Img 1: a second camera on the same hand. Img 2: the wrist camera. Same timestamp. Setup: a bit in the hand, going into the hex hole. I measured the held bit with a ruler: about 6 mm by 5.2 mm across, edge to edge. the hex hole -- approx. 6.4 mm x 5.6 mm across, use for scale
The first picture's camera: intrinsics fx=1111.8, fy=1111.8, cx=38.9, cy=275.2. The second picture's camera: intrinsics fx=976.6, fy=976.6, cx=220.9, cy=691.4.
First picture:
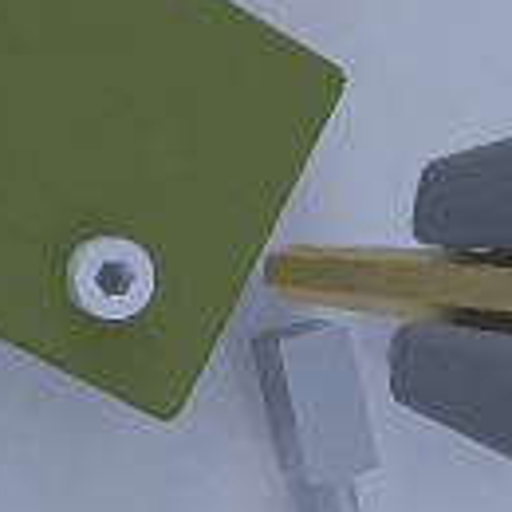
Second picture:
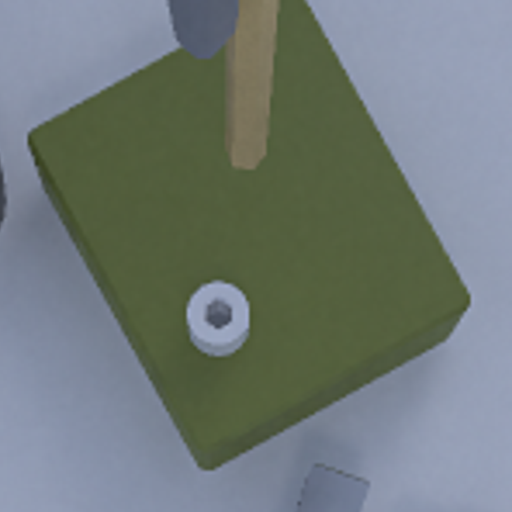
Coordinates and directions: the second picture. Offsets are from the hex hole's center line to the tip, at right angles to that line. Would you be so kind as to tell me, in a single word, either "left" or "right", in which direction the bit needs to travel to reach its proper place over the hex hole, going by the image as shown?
left

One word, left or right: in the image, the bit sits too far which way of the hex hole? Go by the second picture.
right

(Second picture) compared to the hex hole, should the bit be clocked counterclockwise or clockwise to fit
clockwise

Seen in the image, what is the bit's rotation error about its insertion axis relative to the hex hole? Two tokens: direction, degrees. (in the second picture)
anticlockwise 20

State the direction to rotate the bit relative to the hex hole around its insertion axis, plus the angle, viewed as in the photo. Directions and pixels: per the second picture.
clockwise, 20°

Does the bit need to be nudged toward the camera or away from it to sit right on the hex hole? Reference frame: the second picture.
Toward it
